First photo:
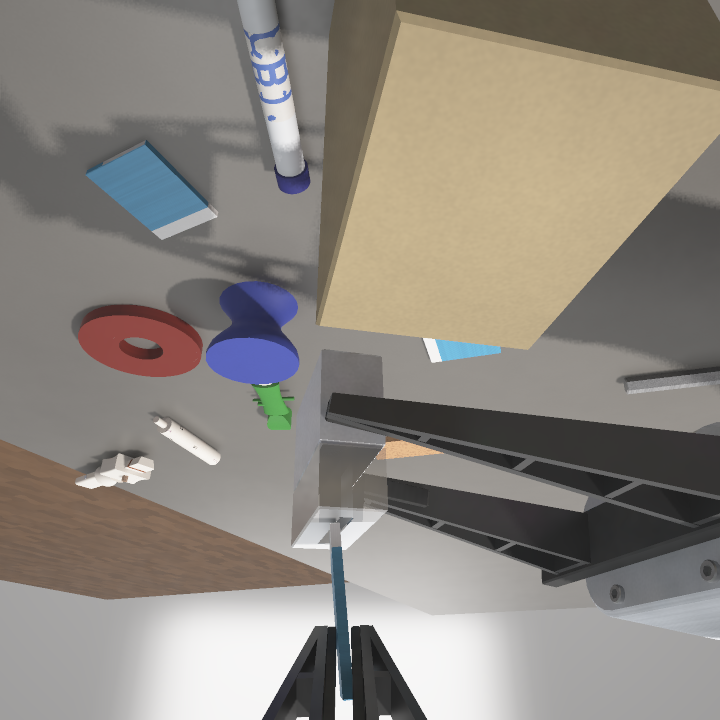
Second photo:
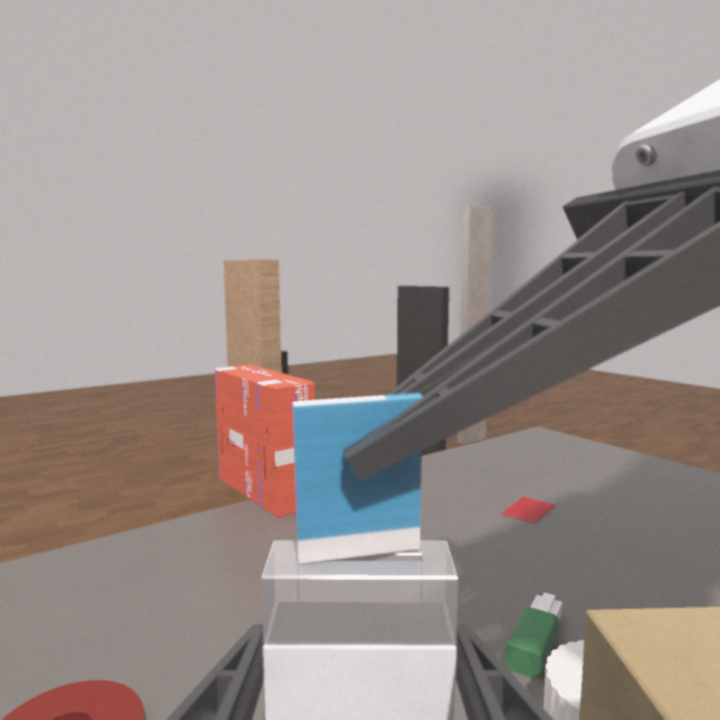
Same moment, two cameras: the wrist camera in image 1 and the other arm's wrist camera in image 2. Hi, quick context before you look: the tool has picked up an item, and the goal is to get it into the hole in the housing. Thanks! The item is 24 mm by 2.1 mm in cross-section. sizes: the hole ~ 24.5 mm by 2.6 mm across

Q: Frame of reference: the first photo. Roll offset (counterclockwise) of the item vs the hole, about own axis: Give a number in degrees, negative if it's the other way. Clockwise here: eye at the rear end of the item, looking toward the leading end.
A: 12
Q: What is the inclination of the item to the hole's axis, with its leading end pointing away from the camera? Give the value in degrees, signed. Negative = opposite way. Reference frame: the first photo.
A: -1
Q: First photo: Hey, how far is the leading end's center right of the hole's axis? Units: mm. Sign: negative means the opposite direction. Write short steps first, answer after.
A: Leading end at (334, 535), hole at (334, 531)
Gap along the axis ≈ 0.7 mm
Pushed straight in, it lands at (334, 531)
Its miss has a component of 0.4 px left
Scale that way ≈ 4.41 px/mm
Offset = 0.4 / 4.41 = 0.1 mm
So: -0.1
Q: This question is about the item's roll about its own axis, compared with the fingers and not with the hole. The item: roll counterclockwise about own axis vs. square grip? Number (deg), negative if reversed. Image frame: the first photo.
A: -1
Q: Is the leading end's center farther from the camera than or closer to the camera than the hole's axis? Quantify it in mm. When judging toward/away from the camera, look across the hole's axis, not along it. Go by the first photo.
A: 0.0 mm
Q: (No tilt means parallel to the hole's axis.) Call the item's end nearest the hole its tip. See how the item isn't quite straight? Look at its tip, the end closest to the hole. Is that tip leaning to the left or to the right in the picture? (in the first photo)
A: Left
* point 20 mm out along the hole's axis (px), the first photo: (333, 628)
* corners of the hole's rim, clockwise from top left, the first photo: (340, 517), (353, 518), (329, 544), (318, 543)
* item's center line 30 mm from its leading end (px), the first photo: (345, 687)
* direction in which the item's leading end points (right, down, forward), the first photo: [-0.10, -0.87, 0.48]
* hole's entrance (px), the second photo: (359, 557)
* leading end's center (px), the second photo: (359, 553)
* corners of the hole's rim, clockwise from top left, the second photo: (298, 553), (421, 553), (422, 560), (296, 560)
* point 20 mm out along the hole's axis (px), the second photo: (359, 459)
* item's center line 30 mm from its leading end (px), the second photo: (358, 409)
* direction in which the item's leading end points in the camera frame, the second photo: [0.01, 0.97, 0.25]
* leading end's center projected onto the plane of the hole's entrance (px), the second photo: (359, 556)
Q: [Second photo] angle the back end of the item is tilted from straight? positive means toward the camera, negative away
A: +5°
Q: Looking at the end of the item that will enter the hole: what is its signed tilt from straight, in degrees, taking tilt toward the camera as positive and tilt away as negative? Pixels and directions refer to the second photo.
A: -5°
